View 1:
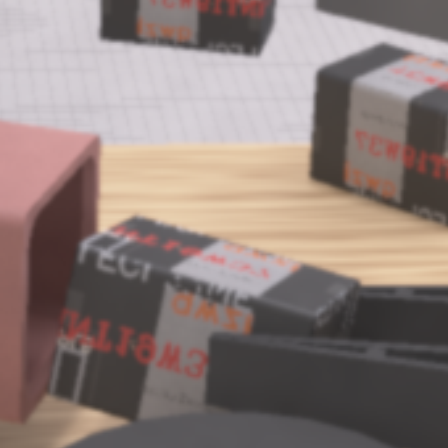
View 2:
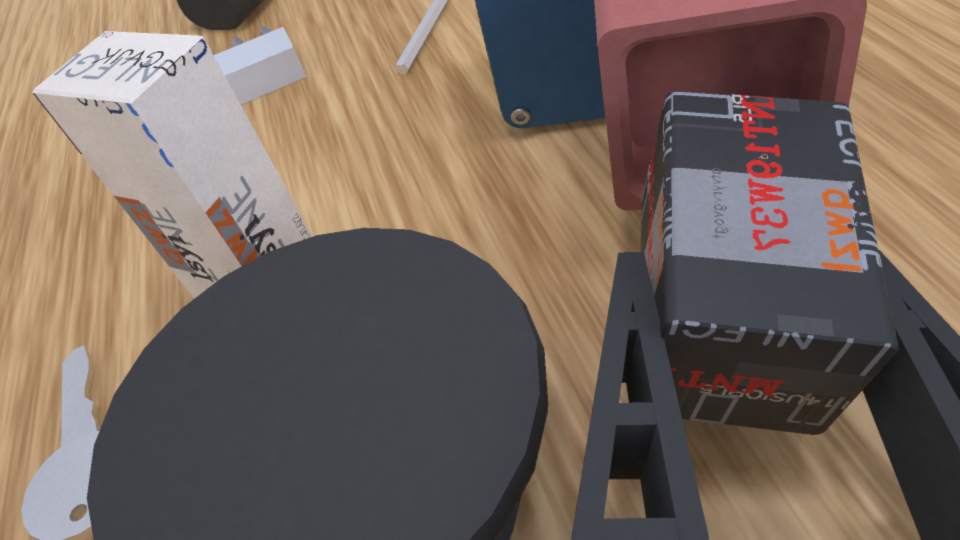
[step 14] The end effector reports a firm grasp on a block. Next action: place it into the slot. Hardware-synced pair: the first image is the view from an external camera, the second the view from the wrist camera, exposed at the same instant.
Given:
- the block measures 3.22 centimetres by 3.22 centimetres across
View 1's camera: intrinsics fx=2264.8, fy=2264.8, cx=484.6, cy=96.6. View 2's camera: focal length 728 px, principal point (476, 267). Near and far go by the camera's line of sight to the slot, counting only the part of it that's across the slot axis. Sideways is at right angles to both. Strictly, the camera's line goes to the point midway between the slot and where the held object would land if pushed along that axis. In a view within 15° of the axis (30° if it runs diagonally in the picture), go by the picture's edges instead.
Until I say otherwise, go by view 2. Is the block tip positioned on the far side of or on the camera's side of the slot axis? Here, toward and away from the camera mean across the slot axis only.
far side
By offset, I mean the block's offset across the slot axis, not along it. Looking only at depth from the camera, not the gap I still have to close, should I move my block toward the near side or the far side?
Toward the near side.
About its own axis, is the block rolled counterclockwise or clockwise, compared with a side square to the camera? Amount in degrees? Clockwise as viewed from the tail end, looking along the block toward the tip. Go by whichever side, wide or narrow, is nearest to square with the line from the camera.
clockwise, 16.7°
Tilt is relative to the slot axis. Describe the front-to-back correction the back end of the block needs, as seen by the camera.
Leaning toward the camera
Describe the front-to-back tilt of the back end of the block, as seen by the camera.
Leaning away from the camera
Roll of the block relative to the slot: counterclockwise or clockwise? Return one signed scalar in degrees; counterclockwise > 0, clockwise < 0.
-11.2
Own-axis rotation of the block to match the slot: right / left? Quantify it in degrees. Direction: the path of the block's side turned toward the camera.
left, 11.2°
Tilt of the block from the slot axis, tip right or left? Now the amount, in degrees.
right, 6.8°
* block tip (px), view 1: (92, 302)
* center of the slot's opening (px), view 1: (61, 275)
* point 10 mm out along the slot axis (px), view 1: (110, 283)
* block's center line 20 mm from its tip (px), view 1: (184, 330)
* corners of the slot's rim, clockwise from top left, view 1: (93, 159), (88, 318), (28, 397), (32, 228)
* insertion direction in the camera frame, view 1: [-0.98, -0.14, 0.12]
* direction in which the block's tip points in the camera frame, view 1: [-0.95, -0.26, 0.18]
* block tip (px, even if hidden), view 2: (735, 158)
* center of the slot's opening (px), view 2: (724, 117)
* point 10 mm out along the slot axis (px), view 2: (732, 149)
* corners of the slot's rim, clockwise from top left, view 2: (624, 51), (836, 19), (811, 175), (636, 194)
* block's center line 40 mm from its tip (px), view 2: (748, 333)
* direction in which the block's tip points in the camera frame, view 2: [0.15, -0.81, 0.57]
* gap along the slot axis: 6 mm
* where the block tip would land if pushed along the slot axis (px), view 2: (730, 138)
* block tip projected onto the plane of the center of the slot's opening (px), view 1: (63, 298)
